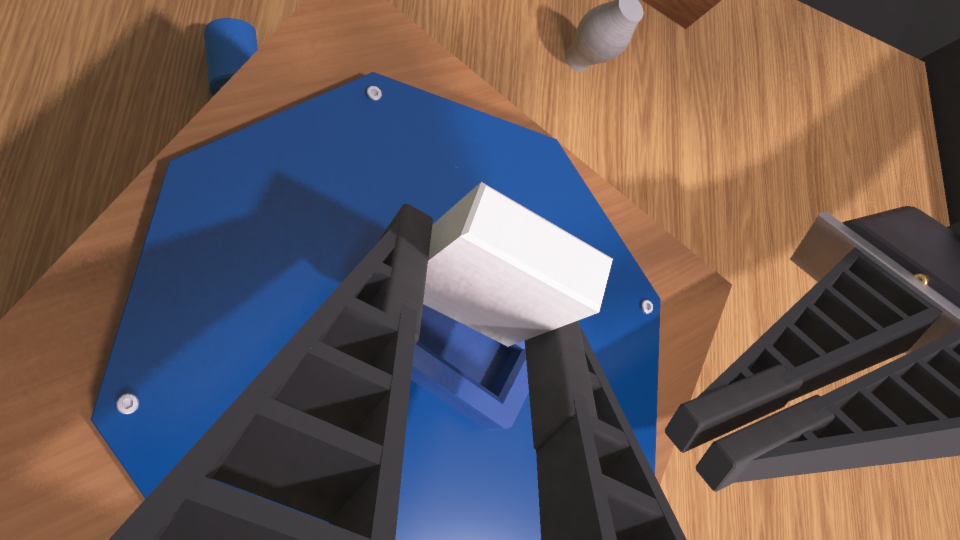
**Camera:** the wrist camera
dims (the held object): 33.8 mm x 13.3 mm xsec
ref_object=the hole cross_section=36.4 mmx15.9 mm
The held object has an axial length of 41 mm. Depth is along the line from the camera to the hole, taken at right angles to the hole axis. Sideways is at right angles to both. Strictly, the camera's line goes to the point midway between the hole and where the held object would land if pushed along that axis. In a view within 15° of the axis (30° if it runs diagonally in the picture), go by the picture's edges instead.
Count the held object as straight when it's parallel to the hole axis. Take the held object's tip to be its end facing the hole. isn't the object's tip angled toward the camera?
yes

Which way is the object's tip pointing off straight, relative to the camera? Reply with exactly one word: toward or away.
toward

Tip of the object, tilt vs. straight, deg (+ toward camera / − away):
2°

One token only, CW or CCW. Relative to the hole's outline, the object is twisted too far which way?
CCW

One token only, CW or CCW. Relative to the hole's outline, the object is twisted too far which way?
CCW

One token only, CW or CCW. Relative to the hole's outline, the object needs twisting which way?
CW

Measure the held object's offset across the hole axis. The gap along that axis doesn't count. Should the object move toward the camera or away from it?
away

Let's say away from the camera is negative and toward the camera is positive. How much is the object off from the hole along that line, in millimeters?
+2.4 mm

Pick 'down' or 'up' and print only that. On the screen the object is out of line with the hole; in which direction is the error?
up

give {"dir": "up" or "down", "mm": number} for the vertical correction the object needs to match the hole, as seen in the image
{"dir": "down", "mm": 9.7}

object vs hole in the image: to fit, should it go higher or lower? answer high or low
low
